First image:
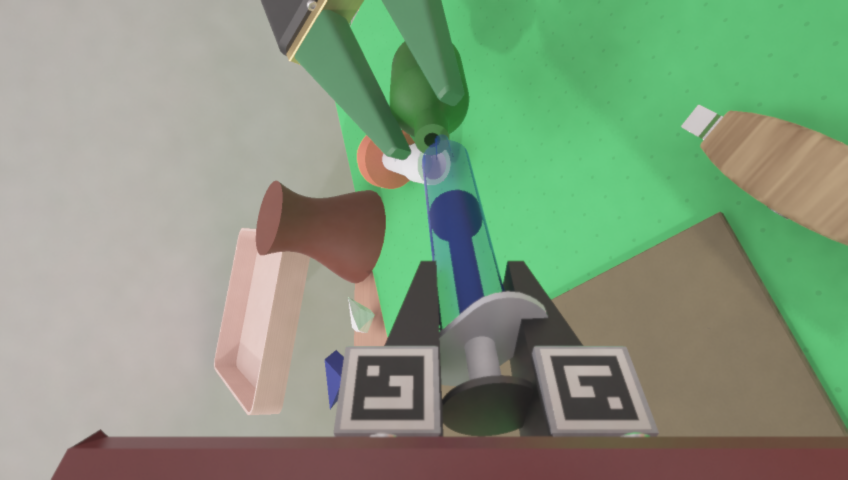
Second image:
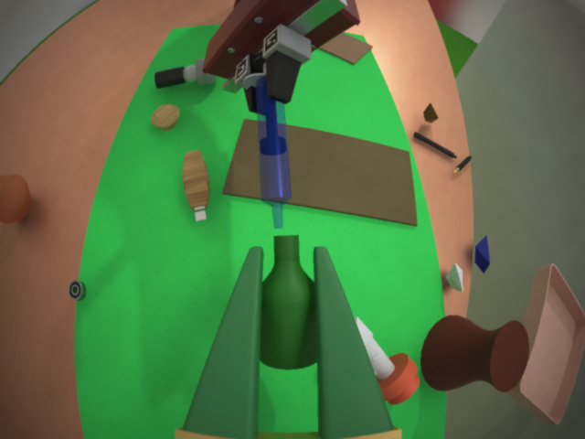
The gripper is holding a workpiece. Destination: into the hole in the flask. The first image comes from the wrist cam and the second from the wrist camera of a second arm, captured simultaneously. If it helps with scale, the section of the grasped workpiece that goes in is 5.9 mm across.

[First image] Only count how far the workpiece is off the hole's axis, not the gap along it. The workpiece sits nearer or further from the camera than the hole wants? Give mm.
Nearer, 2 mm.
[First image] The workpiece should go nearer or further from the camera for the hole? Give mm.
Further, 2 mm.
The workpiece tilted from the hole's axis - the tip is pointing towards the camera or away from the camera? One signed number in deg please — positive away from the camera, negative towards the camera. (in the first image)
1
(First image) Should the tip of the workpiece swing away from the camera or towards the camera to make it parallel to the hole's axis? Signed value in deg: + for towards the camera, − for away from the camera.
1
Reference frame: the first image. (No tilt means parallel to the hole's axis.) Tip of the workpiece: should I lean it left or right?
Right.
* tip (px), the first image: [441, 140]
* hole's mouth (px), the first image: [432, 140]
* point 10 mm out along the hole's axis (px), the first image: [433, 154]
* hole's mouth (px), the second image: [286, 235]
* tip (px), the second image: [278, 228]
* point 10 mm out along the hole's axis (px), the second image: [285, 216]
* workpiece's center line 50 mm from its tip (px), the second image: [272, 138]
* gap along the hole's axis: 4 mm
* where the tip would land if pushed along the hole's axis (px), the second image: [278, 235]
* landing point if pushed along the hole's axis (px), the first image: [441, 134]
